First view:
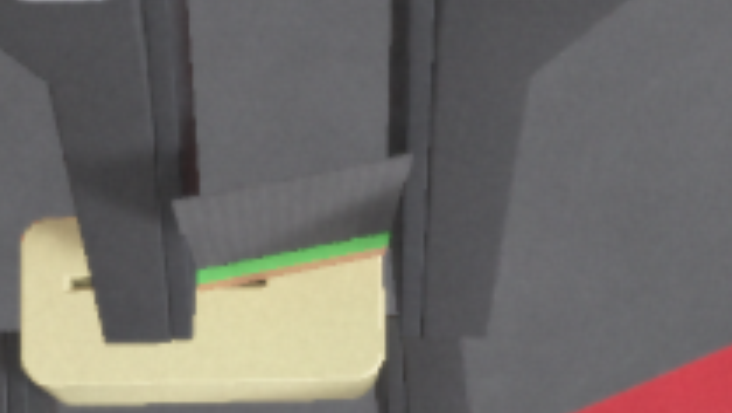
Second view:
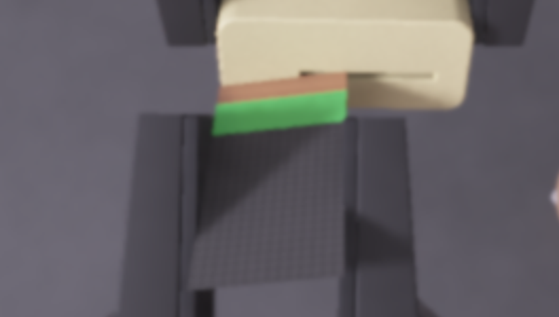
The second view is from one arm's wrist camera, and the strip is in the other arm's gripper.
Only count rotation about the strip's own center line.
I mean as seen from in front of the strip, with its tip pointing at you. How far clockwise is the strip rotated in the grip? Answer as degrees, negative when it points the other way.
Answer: 10.6
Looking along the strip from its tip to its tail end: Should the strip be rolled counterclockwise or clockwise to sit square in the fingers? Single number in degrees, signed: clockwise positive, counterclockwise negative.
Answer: -10.6
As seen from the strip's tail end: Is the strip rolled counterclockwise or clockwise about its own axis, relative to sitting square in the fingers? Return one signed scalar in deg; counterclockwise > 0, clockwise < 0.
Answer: 10.6
